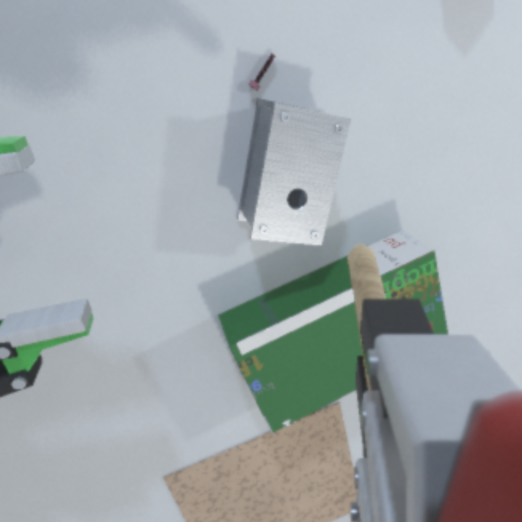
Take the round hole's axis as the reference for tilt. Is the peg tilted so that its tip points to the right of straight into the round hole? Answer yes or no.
yes

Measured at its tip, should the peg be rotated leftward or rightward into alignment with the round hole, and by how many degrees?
Leftward, 19°

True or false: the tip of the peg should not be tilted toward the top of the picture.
True

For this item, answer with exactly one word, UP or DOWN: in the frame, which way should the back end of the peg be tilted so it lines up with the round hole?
UP
